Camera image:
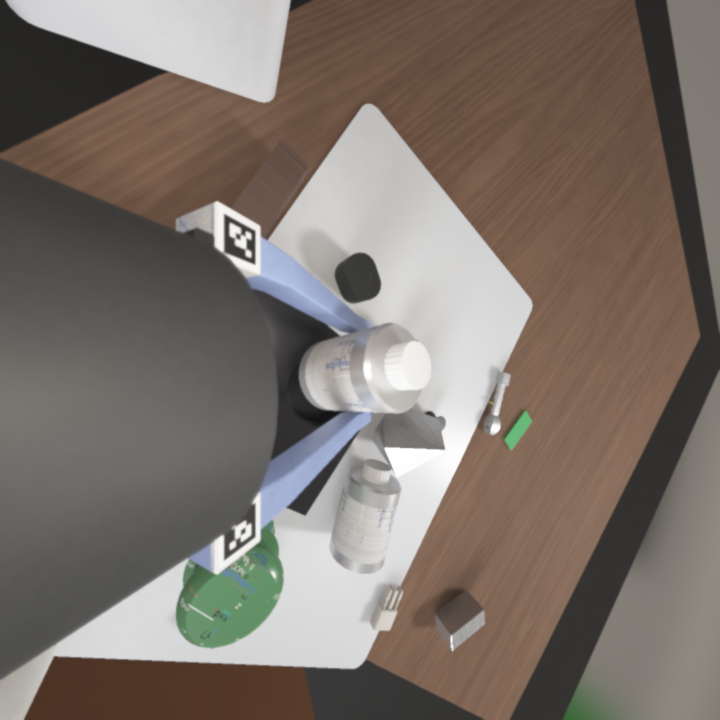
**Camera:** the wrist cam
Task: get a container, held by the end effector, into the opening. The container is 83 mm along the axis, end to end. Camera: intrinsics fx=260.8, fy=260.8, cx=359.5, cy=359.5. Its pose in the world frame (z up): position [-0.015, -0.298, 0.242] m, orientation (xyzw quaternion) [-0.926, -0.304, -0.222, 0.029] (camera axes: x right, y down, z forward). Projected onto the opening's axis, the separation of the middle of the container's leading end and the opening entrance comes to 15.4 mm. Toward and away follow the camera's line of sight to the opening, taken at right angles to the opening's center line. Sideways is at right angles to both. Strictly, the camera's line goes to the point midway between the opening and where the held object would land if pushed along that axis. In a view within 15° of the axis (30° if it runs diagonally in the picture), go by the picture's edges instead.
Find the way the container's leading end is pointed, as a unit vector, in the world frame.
[-0.13, -0.32, -0.94]
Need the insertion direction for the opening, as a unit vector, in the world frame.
[0.00, 0.00, -1.00]
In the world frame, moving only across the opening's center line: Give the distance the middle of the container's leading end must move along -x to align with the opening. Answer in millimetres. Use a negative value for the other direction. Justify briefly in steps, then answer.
Move down in the image ≈ 11.6 mm, along [0.13, -0.99, 0.00]
Move farther from the camera ≈ 9.0 mm, along [0.99, 0.13, 0.00]
x: 11.6 × 0.13 + 9.0 × 0.99 = 10.4 mm
Answer: -10.4
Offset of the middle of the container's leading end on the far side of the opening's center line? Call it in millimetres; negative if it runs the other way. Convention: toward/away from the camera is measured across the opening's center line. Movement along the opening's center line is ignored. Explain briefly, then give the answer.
Leading end at [328, 375], opening at [324, 389]
Gap along the axis ≈ 15.4 mm
Pushed straight in, it lands at [322, 372]
Its miss has a component of 10.3 px closer to the camera
Scale that way ≈ 1.14 px/mm
Offset = 10.3 / 1.14 = 9.0 mm
Answer: -9.0
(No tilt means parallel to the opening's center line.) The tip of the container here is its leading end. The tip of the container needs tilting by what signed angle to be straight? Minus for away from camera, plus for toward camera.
-10°
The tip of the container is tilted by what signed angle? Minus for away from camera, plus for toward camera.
+10°
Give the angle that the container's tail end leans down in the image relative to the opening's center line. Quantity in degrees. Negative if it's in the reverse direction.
-18
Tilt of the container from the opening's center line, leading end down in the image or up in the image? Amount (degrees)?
Down, 18 degrees
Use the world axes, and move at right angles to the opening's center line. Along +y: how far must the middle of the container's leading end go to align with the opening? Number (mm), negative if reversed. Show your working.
Move down in the image ≈ 11.6 mm, along [0.13, -0.99, 0.00]
Move farther from the camera ≈ 9.0 mm, along [0.99, 0.13, 0.00]
y: 11.6 × -0.99 + 9.0 × 0.13 = -10.3 mm
Answer: -10.3
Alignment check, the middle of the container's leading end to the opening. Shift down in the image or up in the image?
Down
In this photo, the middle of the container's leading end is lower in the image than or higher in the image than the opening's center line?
Higher
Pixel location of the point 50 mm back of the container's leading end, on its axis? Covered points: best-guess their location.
[374, 369]
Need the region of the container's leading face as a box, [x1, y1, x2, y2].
[300, 344, 351, 406]
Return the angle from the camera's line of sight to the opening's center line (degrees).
21 degrees
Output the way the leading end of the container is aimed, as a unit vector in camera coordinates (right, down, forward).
[-0.67, 0.11, 0.73]
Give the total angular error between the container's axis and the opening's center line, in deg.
20 degrees
